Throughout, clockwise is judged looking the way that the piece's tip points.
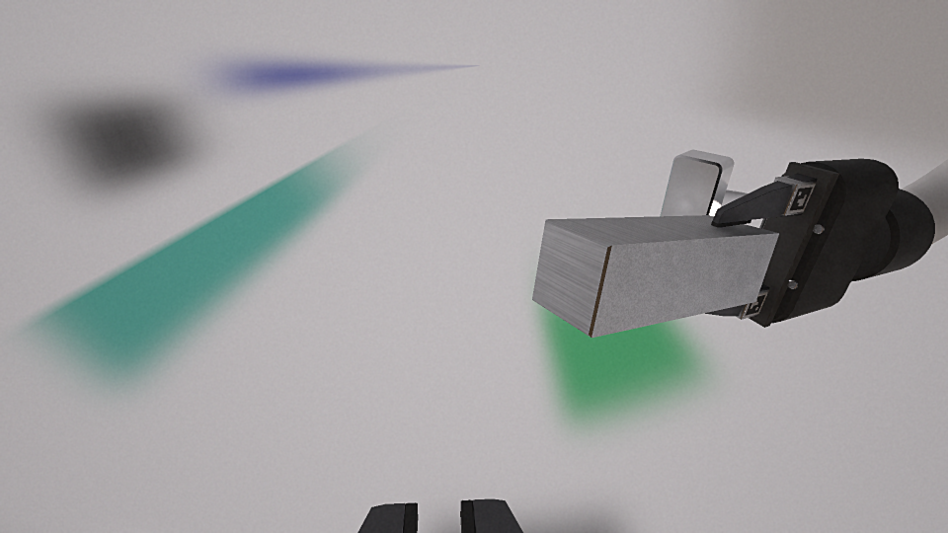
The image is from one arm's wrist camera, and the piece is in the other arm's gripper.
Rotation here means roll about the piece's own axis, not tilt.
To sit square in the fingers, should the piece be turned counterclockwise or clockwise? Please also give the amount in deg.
6 degrees counterclockwise
